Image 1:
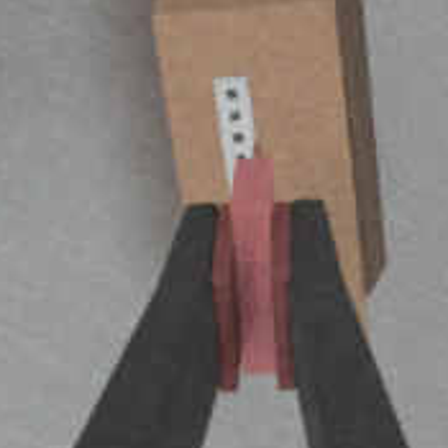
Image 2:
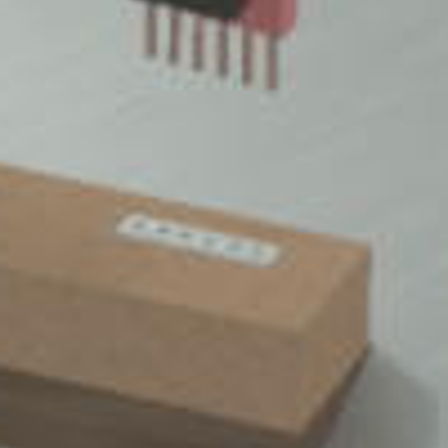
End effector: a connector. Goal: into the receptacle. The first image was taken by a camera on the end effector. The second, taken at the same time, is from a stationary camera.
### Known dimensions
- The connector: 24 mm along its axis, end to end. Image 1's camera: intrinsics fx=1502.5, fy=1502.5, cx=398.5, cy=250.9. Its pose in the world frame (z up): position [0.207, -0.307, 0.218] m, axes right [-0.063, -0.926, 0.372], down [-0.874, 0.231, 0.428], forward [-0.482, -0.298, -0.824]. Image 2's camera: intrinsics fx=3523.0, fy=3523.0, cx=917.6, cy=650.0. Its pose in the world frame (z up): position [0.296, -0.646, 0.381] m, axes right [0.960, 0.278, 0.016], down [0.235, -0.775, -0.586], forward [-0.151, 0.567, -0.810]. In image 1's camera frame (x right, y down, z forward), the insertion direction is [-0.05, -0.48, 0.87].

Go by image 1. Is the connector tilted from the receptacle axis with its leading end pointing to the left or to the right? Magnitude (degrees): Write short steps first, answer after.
Leading end at (261, 207)
20 mm back along its center line: (256, 279)
If it were straight, that would be at (257, 285)
The difference has a component of 0.8 px to the left
At about 8.47 px/mm, that's 0.8 / 8.47 = 0.1 mm
Its tail end leans asin(0.1 / 20) = 0° that way
Answer: 0°
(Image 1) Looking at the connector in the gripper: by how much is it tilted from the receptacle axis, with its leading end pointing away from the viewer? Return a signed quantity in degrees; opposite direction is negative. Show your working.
If it were straight, the connector would be seen about 27° from end-on
It's seen about 25° from end-on
Its tail end leans 27 - 25 = 2° toward the viewer, so its leading end points away from the viewer
Answer: 2
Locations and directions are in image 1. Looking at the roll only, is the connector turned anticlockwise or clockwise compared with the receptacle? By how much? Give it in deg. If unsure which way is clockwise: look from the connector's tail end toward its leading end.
Clockwise, 3°
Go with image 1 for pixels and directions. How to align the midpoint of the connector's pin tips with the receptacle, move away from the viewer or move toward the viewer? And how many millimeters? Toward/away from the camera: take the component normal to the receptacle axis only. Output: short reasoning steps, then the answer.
Image 1: leading end at (261, 207), receptacle at (239, 149)
Image 2: leading end at (210, 73), receptacle at (198, 237)
Let g be the gap along the axis, d the offset away from image 1's camera, and s the offset to the right in image 1
s ≈ 3.6 mm
In image 1 it looks 7.3 mm out along the axis: 0.43 g + 0.9 d - 0.02 s = 7.3
In image 2 it looks 21.5 mm out along the axis: 0.87 g + 0.29 d - 0.4 s = 21.5
Solving: g = 28.1 mm, d = -5.2 mm
Answer: Away, 5.2 mm
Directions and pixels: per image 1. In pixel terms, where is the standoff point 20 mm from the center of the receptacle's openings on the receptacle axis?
(234, 211)
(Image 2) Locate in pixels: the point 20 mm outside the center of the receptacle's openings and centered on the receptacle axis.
(195, 107)
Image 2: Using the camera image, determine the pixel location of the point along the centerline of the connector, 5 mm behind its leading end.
(211, 39)
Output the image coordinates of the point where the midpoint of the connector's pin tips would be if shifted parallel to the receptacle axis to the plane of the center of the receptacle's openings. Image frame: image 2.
(213, 259)
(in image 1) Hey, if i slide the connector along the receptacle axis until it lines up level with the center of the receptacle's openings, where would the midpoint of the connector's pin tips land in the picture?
(266, 120)
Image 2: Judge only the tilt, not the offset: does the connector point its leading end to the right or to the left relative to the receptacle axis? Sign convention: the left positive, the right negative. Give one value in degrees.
2
